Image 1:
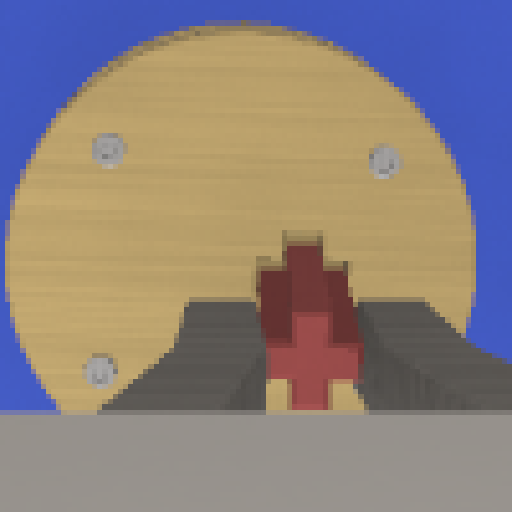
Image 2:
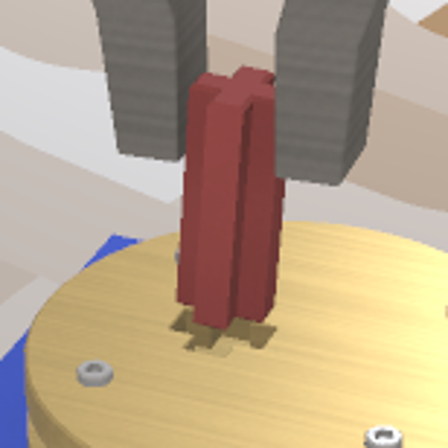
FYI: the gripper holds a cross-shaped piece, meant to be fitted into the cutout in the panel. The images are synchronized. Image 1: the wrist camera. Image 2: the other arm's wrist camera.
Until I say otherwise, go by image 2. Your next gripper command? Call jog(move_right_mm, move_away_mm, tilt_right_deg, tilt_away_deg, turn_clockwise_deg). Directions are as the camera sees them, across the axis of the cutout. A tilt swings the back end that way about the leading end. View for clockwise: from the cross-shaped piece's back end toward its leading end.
jog(-0.3, 0.1, -3, 0, 2)

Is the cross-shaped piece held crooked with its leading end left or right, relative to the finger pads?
Left
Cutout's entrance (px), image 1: (301, 278)
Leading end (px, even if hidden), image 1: (301, 284)
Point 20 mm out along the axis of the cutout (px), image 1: (316, 323)
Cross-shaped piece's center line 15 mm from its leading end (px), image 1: (305, 320)
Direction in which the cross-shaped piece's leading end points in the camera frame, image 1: [0.07, -0.16, 0.98]
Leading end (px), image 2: (224, 307)
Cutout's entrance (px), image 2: (222, 328)
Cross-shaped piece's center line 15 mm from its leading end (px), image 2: (233, 197)
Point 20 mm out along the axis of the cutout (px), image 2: (223, 182)
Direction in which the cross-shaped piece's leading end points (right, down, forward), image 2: [-0.01, 0.84, 0.55]
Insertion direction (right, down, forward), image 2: [0.05, 0.84, 0.55]
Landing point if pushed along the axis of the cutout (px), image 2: (224, 328)
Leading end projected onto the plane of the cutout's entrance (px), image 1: (299, 278)
